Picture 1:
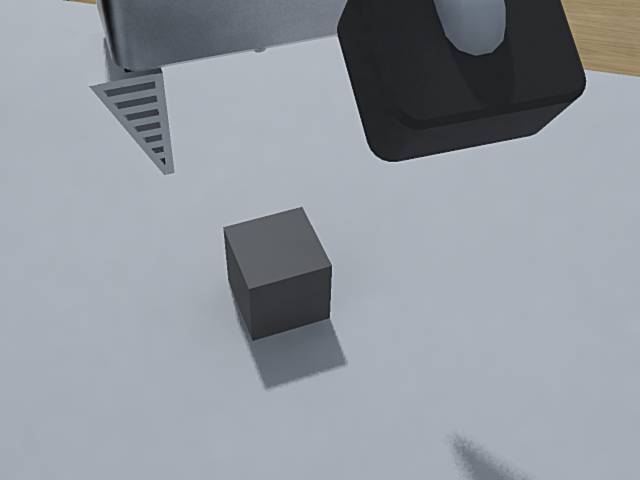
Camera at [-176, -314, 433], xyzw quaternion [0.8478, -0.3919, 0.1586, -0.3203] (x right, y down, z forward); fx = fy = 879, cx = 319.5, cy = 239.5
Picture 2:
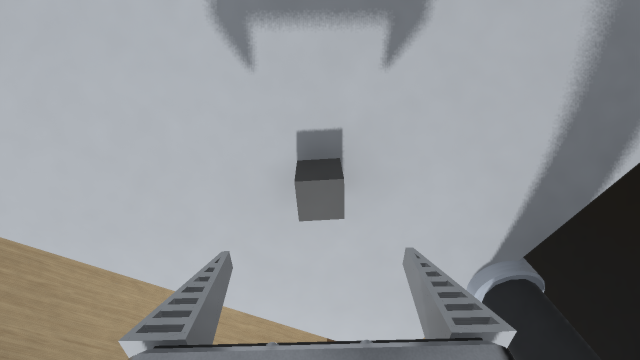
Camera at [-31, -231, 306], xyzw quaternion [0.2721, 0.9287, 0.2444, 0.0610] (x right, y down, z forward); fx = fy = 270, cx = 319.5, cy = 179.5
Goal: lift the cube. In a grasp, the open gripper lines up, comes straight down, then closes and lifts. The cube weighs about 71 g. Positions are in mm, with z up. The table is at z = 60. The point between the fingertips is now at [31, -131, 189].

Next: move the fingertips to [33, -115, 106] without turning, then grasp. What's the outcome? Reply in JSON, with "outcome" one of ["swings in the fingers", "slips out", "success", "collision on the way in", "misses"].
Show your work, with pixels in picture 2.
Open fingertips: [267, 201] and [382, 199]
Their height above the table: 46 mm
Way in: clear.
Between the pads: nothing. They close 3 mm short of it.
Answer: {"outcome": "misses"}

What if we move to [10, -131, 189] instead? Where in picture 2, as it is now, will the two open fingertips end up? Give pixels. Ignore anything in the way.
[258, 244] and [437, 241]

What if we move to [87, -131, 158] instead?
[184, 259] and [322, 256]

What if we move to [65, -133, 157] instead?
[204, 244] and [346, 241]

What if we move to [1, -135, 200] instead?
[264, 248] and [459, 243]

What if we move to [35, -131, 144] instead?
[242, 217] and [380, 214]

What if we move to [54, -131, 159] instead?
[217, 241] and [361, 238]

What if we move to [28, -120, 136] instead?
[262, 216] and [394, 214]
